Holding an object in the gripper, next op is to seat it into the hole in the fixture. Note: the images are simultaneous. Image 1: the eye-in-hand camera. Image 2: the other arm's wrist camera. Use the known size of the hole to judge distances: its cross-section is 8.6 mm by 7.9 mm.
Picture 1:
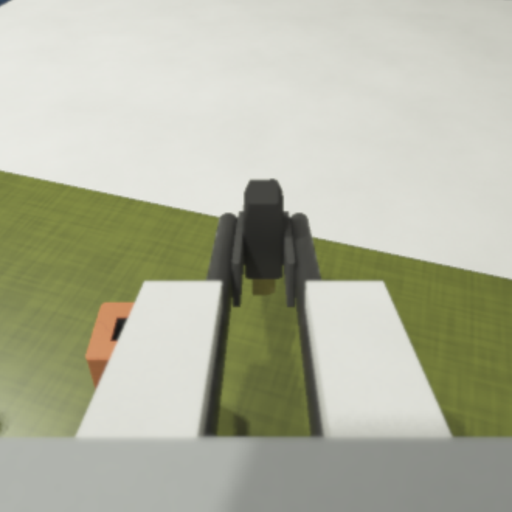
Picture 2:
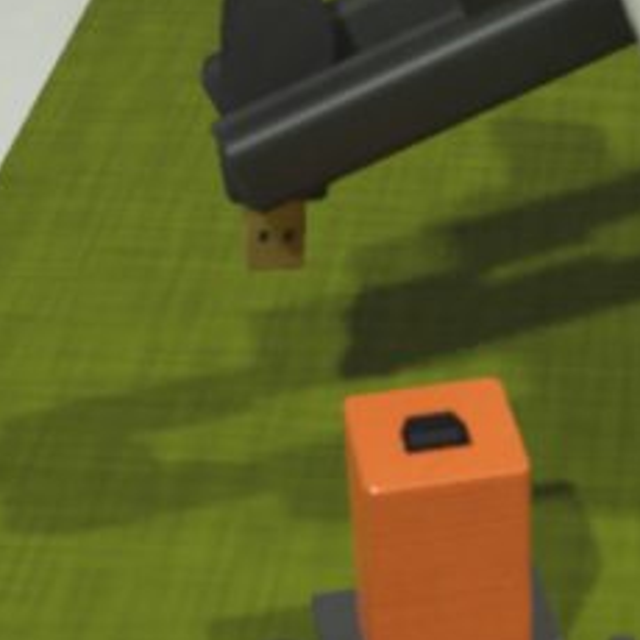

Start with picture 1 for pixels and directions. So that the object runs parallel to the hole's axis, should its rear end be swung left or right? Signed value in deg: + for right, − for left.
1
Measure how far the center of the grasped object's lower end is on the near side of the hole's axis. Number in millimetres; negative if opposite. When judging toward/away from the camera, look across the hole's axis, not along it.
-8
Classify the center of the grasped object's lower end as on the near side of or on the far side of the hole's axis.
far side
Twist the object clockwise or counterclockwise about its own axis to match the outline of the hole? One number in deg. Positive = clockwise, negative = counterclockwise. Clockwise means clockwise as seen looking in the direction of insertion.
0
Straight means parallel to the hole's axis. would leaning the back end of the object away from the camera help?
yes
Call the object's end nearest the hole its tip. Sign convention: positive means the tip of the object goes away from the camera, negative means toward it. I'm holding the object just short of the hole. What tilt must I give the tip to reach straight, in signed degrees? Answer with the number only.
-5
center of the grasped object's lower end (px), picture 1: (264, 285)
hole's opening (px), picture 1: (126, 329)
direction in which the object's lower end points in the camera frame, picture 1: [0.00, 0.78, 0.63]
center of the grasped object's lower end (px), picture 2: (272, 257)
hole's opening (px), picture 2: (434, 431)
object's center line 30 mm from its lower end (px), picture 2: (276, 64)
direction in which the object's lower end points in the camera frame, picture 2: [-0.07, 0.82, 0.56]
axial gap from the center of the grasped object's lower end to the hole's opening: 2 mm
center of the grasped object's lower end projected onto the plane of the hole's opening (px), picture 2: (273, 269)
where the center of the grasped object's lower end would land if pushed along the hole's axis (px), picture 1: (264, 289)
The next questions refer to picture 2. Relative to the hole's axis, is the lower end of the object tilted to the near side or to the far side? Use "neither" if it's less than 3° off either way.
neither
